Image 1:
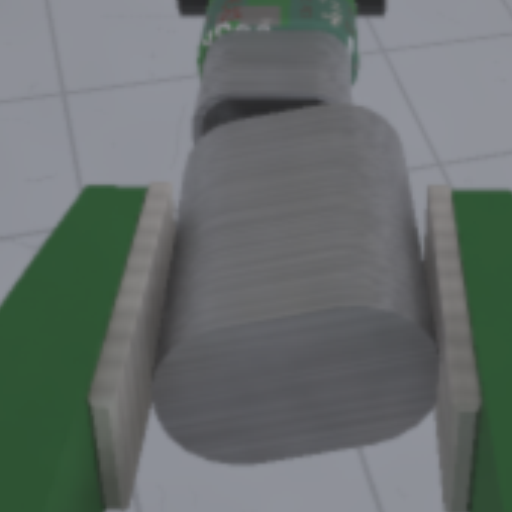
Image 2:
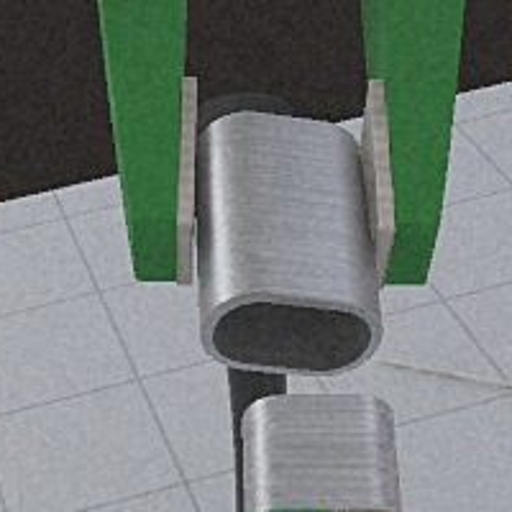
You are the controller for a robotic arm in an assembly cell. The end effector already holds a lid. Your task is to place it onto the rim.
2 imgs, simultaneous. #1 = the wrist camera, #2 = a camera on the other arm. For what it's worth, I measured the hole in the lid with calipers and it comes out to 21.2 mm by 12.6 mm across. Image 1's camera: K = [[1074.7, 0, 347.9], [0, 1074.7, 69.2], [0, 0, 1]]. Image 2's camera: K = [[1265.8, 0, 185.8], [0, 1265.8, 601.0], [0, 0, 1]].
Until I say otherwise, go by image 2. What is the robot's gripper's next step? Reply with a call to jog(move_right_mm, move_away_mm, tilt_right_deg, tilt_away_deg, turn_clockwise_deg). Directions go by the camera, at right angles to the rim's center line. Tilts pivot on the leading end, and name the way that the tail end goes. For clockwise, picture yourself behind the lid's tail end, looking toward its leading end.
jog(2.7, 2.5, 2, 0, 11)
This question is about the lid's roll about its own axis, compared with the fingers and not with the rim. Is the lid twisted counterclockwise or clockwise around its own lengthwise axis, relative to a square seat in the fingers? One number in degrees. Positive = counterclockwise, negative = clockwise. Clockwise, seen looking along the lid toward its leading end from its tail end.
+11
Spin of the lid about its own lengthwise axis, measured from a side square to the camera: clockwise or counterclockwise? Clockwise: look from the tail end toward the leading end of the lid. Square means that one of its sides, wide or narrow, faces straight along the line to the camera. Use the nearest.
counterclockwise
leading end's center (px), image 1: (295, 171)
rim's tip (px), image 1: (272, 132)
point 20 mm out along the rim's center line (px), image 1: (265, 232)
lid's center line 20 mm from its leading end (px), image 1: (296, 289)
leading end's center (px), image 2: (292, 338)
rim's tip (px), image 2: (317, 420)
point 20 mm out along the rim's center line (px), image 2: (310, 301)
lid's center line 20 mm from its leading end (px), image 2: (282, 225)
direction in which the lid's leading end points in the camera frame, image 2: [0.03, 0.88, -0.47]
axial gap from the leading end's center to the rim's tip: 11.8 mm
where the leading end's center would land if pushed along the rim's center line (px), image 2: (295, 410)
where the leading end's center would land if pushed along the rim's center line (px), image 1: (297, 116)
